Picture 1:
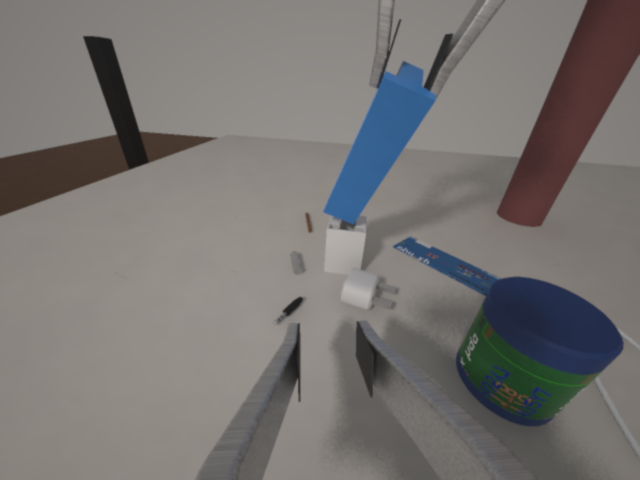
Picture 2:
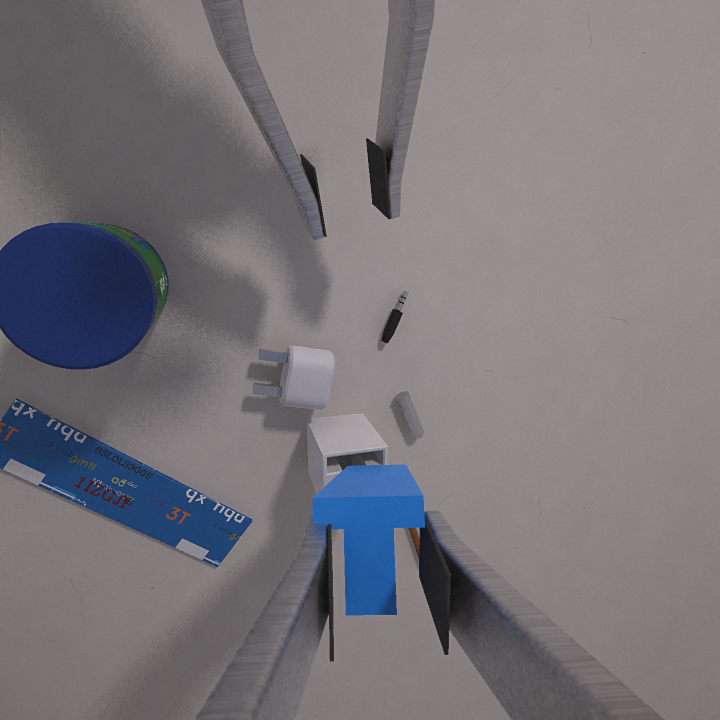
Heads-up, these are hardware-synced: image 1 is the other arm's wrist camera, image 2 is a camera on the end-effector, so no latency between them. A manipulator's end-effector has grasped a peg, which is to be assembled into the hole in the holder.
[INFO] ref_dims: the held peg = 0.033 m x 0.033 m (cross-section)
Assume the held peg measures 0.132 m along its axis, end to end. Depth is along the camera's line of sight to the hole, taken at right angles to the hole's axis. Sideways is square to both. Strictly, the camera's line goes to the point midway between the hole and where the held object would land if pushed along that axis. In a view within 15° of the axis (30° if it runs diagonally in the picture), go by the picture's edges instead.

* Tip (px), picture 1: [341, 206]
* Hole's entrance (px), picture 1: [347, 222]
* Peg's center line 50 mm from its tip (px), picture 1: [360, 172]
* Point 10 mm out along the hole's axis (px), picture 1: [348, 213]
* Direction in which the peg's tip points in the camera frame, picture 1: [-0.26, 0.50, 0.83]
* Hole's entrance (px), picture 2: [356, 480]
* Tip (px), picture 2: [377, 495]
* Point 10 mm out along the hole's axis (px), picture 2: [360, 489]
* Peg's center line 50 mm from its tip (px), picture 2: [375, 509]
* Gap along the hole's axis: 17 mm
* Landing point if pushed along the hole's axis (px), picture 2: [369, 480]
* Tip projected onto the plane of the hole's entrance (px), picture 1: [340, 220]
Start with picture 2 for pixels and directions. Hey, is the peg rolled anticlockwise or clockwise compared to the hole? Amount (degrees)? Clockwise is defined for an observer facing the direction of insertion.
Clockwise, 1°
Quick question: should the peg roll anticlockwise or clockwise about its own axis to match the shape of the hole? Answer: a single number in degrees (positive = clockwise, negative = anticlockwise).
-1
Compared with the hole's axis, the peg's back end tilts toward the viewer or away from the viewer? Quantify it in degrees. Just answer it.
Toward, 29°
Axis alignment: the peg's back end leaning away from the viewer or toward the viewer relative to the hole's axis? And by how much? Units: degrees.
Toward, 29°
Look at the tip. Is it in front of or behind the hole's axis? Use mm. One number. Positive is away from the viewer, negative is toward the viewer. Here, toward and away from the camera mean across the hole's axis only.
5
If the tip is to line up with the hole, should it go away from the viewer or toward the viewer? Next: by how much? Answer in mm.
Toward, 5 mm
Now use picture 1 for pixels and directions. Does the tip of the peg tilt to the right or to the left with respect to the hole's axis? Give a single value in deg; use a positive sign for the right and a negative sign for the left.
-16
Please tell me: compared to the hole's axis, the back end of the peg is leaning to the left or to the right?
Right
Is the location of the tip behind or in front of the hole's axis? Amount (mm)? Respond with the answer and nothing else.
Behind, 2 mm
